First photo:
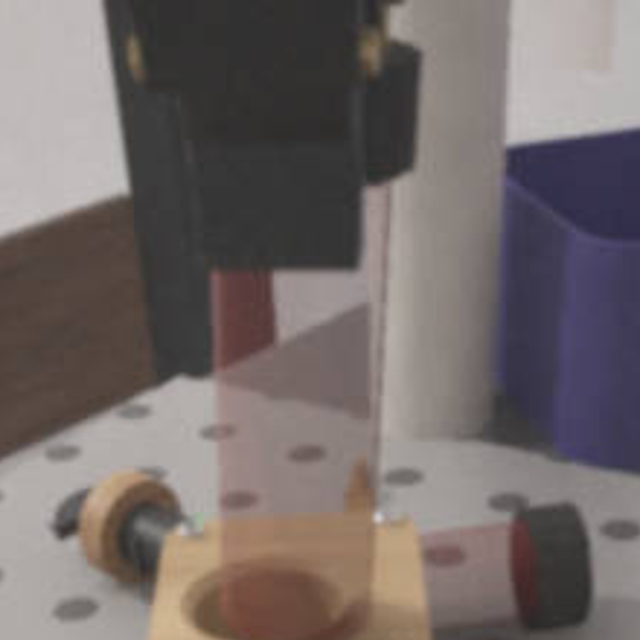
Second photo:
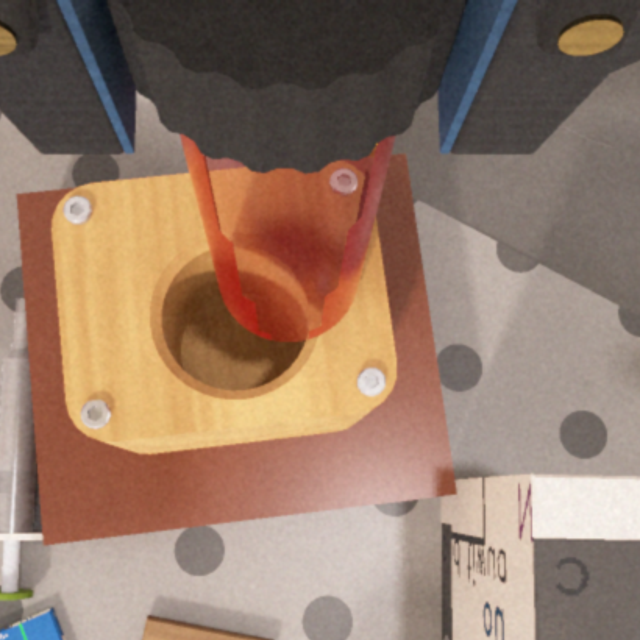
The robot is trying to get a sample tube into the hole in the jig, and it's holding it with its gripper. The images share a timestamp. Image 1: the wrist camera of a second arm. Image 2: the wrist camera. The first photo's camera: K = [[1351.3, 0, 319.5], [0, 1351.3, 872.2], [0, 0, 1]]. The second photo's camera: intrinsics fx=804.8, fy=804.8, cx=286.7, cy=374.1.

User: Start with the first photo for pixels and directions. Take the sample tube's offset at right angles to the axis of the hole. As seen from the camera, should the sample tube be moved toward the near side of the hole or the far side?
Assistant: far
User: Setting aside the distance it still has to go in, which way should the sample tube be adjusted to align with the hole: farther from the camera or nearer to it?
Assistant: Farther
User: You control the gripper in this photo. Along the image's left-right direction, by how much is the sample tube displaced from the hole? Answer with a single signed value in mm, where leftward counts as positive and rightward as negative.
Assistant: -5.1 mm
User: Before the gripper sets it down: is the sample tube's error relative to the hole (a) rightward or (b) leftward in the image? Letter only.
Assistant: a
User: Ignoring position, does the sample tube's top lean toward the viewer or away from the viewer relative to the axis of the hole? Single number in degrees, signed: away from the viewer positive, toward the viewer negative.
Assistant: 1
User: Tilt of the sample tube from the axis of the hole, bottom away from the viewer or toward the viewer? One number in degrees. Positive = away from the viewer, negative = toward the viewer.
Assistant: -1
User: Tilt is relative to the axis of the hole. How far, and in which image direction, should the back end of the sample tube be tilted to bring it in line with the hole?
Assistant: 5° to the left
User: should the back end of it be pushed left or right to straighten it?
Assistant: left
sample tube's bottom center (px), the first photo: [297, 614]
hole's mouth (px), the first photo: [267, 598]
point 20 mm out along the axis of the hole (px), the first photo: [257, 499]
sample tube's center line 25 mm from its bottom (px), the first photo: [298, 482]
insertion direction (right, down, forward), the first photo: [0.06, 0.75, 0.66]
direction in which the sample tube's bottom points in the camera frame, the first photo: [-0.02, 0.76, 0.65]
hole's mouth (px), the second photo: [235, 314]
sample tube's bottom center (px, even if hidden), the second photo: [288, 276]
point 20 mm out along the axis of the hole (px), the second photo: [231, 288]
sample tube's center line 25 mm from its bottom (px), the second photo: [288, 222]
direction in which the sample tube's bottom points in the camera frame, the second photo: [0.00, 0.22, 0.97]
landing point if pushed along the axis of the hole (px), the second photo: [288, 279]
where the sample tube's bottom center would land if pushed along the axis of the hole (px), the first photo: [298, 627]
